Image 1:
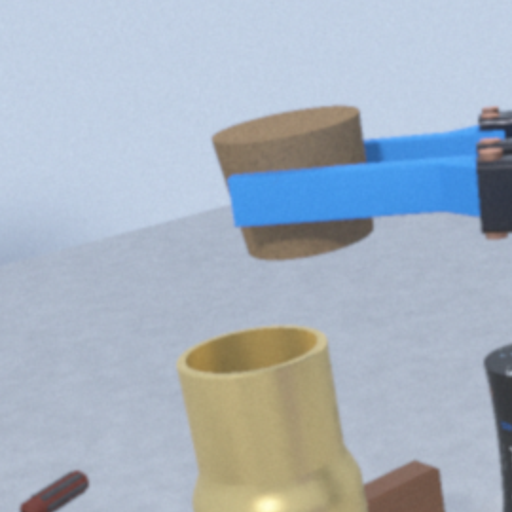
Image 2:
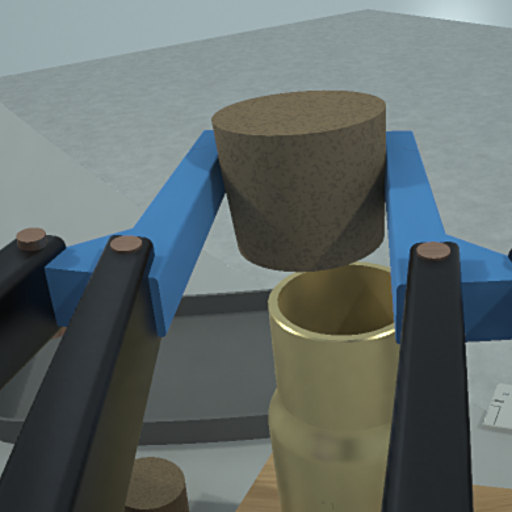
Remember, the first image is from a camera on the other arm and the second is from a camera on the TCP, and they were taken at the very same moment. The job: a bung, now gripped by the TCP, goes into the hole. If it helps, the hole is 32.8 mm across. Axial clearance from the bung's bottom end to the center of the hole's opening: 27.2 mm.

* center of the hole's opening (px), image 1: [252, 349]
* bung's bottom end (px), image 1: [311, 239]
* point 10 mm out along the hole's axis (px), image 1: [244, 310]
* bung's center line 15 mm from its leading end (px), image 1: [297, 176]
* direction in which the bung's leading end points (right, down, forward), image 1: [0.16, 0.91, 0.39]
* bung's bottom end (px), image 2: [311, 238]
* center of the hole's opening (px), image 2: [344, 297]
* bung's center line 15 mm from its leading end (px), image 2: [304, 170]
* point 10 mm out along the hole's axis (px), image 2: [343, 262]
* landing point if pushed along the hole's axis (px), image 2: [318, 345]
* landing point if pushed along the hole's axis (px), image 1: [329, 348]

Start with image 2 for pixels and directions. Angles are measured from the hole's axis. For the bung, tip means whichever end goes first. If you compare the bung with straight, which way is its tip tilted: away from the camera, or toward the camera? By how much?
Toward the camera, 3 degrees

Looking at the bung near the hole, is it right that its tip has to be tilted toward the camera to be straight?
No

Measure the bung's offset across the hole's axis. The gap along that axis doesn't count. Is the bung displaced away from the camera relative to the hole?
No

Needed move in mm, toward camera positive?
-19.5 mm

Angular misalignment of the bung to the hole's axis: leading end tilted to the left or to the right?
right

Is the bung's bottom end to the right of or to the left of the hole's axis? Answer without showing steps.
left

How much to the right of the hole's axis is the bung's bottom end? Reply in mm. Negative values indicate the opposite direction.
-6.7
